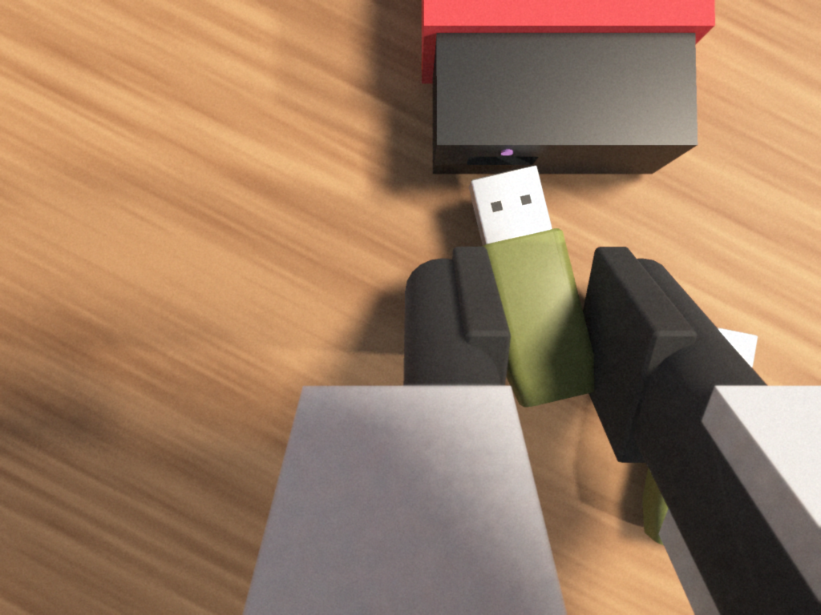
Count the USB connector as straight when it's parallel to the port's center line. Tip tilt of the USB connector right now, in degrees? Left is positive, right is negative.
+13.0°
